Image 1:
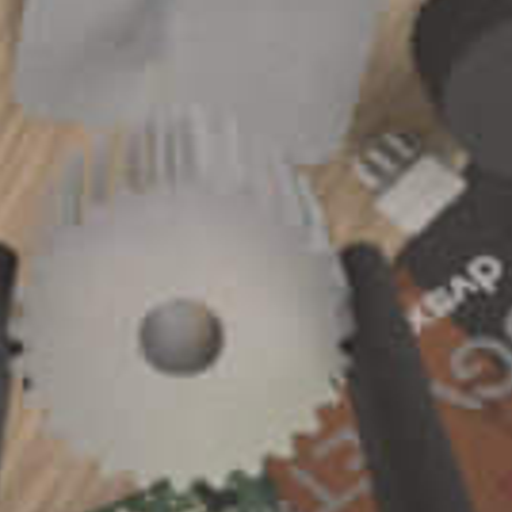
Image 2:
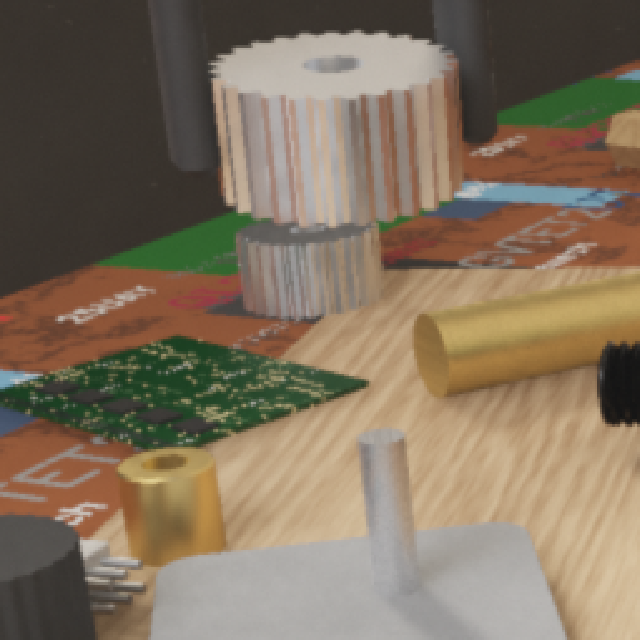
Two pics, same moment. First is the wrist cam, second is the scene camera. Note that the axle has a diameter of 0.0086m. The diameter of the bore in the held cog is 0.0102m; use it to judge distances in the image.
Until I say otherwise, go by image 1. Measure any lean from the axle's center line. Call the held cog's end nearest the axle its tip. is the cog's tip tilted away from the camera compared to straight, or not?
yes
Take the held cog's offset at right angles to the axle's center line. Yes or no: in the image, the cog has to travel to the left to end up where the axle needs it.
Yes
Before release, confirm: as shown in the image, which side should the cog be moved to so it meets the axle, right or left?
Left
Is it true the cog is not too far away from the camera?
No
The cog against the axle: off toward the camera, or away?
away
